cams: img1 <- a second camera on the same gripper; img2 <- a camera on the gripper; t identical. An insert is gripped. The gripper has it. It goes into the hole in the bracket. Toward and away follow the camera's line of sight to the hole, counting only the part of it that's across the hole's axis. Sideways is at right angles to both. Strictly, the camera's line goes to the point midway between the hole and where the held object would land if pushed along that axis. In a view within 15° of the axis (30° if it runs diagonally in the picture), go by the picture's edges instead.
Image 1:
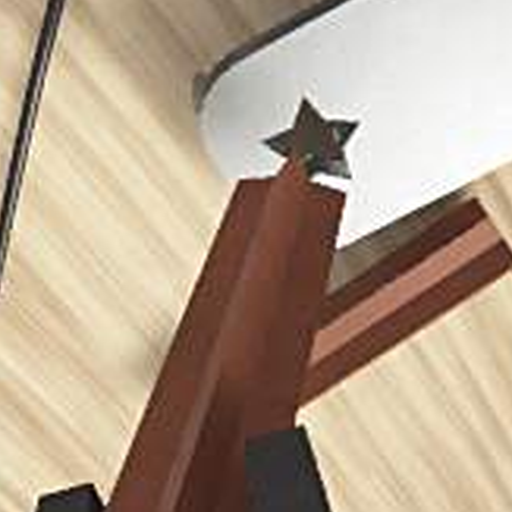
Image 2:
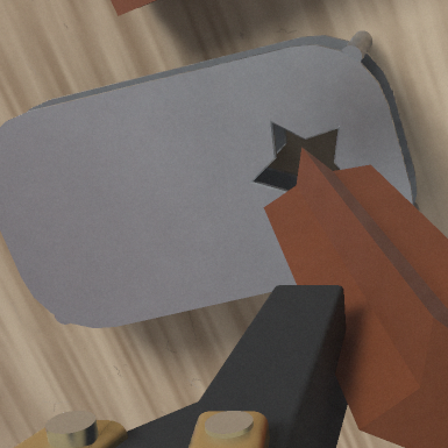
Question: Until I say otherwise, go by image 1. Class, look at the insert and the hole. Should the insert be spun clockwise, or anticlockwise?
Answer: anticlockwise
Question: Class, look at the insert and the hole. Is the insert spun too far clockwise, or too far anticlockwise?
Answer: clockwise
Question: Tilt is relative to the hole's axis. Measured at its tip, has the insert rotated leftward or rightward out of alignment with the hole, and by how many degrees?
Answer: Rightward, 17.0°
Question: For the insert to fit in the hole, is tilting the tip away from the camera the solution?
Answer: Yes
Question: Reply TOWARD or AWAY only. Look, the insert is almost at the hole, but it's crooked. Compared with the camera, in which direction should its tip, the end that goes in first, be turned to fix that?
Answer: AWAY
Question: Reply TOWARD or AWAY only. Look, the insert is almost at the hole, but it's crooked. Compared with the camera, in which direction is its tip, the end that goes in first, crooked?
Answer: TOWARD
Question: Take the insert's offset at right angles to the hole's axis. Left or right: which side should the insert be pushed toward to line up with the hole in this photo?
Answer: right
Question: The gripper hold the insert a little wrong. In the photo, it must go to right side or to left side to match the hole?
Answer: Right side
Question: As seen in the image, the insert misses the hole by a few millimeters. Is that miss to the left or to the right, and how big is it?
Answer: To the left, 9.0 mm
